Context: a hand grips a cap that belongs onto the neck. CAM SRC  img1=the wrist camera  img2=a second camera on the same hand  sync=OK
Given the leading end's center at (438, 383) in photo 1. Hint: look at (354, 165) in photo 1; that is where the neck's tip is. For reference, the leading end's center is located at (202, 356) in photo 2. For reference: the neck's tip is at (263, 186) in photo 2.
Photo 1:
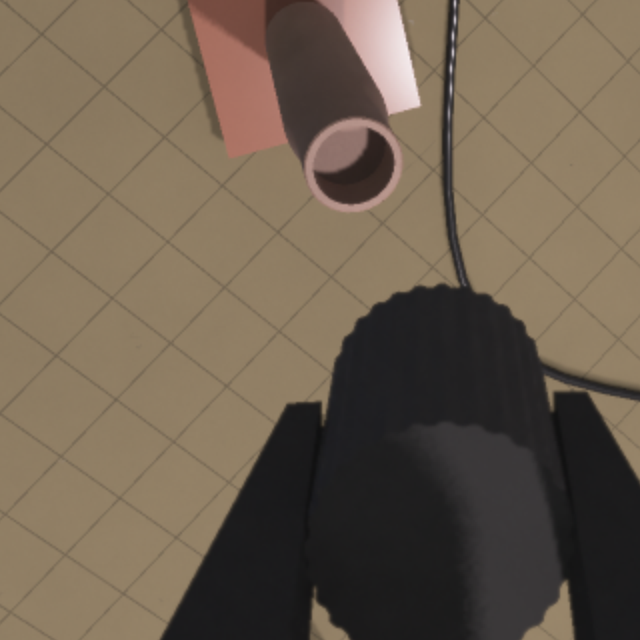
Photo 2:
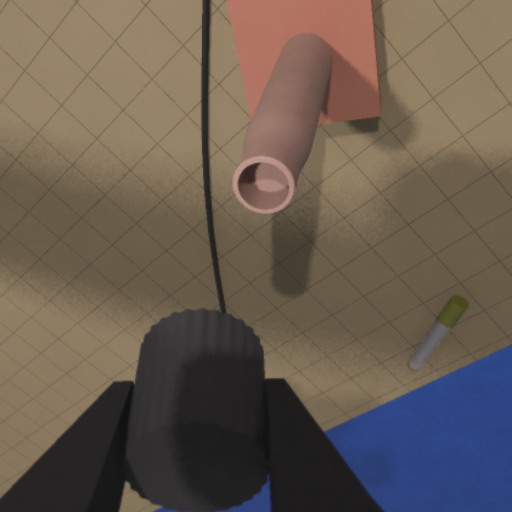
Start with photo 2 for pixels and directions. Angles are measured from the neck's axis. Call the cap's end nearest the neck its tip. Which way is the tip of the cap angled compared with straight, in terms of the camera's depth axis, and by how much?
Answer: Away from the camera, 3°
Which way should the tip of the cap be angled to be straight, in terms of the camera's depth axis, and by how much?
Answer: Toward the camera, 3°
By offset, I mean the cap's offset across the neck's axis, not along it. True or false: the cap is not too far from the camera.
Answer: True
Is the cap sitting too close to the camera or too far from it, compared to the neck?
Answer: Too close
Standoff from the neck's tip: 73.2 mm
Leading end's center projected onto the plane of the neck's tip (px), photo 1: (355, 173)
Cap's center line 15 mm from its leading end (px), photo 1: (439, 461)
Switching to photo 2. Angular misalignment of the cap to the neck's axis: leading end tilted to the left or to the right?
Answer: Left
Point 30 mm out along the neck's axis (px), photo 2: (243, 244)
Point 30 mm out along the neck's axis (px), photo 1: (379, 228)
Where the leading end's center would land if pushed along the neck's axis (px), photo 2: (262, 181)
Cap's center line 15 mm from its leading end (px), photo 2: (199, 413)
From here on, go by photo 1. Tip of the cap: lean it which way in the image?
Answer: Left
